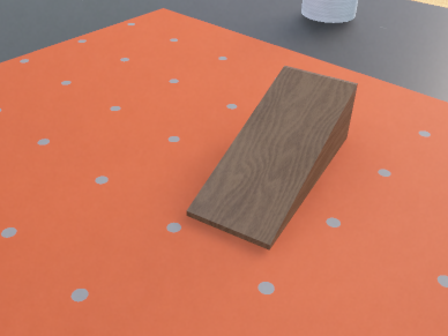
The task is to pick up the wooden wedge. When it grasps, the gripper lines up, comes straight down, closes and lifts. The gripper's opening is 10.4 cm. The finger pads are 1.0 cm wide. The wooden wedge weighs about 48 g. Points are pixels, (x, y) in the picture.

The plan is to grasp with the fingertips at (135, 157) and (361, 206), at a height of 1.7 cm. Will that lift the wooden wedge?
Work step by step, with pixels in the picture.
Way in: clear.
Between the pads: nothing. They close 0.6 cm short of it.
Answer: No
